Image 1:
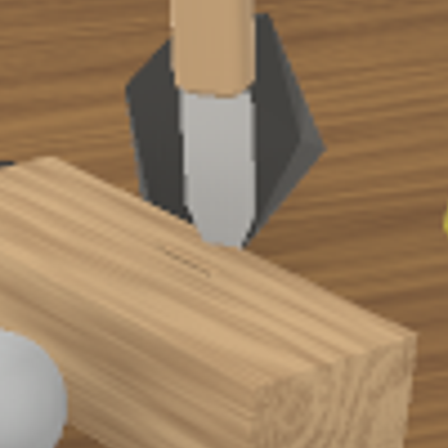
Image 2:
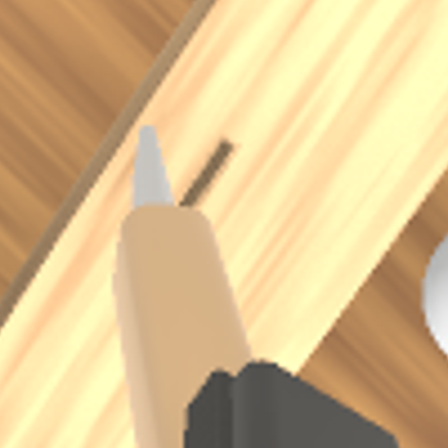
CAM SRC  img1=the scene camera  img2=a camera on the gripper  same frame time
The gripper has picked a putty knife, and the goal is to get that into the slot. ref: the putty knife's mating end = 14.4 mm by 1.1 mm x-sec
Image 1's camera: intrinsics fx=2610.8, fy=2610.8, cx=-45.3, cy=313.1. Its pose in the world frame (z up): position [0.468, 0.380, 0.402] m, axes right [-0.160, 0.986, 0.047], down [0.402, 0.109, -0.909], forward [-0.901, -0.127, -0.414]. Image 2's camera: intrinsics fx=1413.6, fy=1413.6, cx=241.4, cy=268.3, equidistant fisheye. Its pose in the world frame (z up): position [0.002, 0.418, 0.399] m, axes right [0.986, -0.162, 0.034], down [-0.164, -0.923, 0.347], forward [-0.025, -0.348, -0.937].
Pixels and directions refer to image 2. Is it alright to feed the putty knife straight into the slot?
No. Tilt the putty knife's back end 7° left and 6° closer to the camera, pivoting on its tip. Roll it 24° clockwise, as seen from its back end. Move the putty knife 9 mm right and 5 mm farther from the camera. Then push it straight in.
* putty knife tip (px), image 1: [222, 244]
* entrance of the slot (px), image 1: [185, 258]
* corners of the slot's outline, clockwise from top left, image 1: [156, 246], [163, 244], [215, 270], [208, 272]
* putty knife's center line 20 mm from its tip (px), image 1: [218, 153]
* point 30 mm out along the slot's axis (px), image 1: [198, 115]
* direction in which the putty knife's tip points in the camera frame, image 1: [0.09, 0.87, 0.48]
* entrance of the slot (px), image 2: [200, 186]
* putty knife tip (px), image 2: [138, 152]
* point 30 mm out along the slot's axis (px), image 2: [201, 255]
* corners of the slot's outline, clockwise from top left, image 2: [223, 140], [234, 147], [177, 231], [166, 224]
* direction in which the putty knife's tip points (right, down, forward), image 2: [-0.15, -0.44, 0.89]
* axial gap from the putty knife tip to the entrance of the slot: 1 mm
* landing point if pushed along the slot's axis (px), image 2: [138, 151]
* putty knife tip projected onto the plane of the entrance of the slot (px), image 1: [222, 246]
